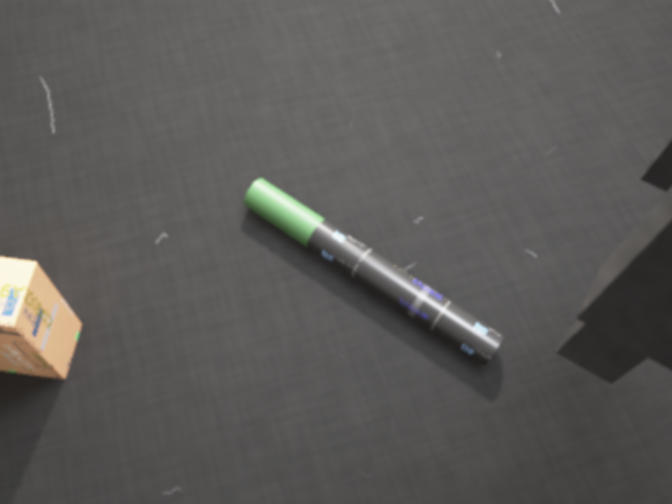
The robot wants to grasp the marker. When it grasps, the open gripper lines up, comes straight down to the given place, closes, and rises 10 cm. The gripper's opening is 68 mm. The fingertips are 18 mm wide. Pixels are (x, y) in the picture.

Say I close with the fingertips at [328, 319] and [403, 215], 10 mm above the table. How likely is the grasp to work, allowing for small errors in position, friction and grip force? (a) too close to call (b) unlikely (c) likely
a
